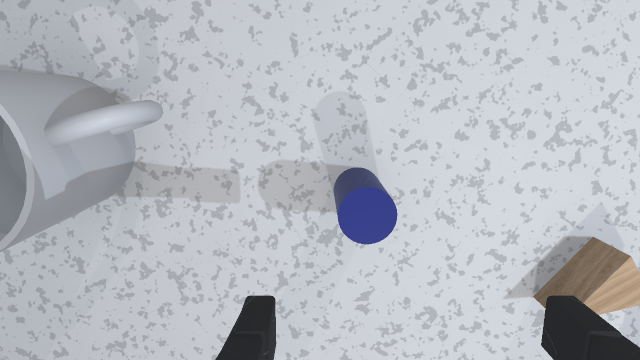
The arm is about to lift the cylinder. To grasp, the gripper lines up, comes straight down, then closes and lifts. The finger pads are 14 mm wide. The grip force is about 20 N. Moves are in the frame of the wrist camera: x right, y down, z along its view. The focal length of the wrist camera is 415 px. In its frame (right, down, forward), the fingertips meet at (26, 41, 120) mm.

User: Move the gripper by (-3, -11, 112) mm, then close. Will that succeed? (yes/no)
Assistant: no

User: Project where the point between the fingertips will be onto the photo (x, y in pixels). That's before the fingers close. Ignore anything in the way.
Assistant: (361, 233)

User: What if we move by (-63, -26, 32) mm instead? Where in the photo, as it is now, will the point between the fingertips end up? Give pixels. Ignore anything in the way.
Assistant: (218, 219)

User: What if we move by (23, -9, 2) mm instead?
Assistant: (485, 286)
